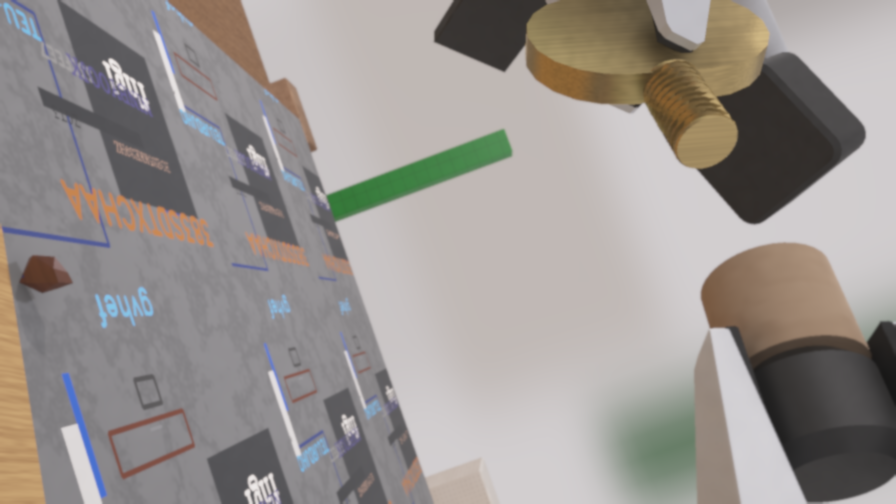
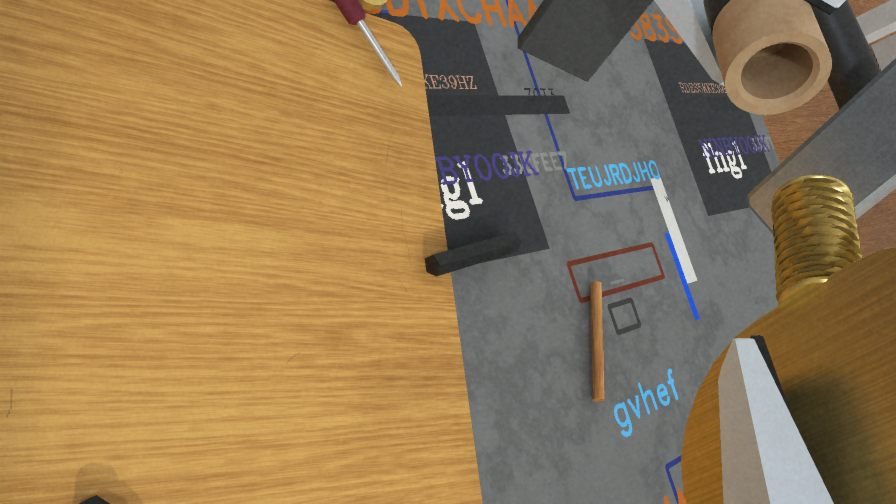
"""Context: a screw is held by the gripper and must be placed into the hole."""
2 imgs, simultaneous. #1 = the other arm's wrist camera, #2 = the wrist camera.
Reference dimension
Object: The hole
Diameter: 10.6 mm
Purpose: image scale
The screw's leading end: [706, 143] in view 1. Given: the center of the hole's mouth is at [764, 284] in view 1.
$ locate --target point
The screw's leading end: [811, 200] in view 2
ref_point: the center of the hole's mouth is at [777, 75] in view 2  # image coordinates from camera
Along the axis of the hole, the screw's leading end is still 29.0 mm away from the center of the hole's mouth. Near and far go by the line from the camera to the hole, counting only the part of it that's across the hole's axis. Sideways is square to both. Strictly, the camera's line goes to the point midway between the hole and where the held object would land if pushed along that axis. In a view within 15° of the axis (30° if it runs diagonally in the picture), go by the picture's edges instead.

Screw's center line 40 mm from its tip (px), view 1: [630, 22]
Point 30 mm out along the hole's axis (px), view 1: [705, 127]
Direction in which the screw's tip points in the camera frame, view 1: [0.12, 0.67, -0.74]
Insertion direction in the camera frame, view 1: [0.04, 0.75, -0.66]
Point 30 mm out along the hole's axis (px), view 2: [823, 214]
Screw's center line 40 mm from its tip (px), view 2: [840, 485]
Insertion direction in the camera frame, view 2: [0.06, -0.75, 0.65]
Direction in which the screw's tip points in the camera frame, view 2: [0.21, -0.75, 0.62]
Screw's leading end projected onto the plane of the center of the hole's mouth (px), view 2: [768, 66]
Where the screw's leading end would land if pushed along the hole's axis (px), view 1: [763, 295]

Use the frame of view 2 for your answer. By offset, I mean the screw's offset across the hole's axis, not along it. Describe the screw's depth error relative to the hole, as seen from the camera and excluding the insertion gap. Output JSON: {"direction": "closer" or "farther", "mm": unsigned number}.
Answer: {"direction": "closer", "mm": 2.3}

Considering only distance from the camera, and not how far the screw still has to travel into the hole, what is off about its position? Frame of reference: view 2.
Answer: It is too close to the camera

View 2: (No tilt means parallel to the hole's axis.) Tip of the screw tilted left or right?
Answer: Right

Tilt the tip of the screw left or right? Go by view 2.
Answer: Left

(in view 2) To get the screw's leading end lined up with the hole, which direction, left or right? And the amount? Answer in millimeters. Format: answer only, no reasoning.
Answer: Right, 0.9 mm

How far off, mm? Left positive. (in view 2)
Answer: 0.9 mm

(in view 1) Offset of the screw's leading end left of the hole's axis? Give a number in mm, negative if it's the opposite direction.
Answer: 0.7

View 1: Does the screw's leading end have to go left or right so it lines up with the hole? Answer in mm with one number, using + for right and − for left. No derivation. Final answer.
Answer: 0.7

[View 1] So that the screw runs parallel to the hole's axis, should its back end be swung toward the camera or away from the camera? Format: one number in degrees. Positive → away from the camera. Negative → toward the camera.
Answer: -3.8

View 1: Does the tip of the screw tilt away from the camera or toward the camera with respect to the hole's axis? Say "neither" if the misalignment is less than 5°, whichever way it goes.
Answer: neither
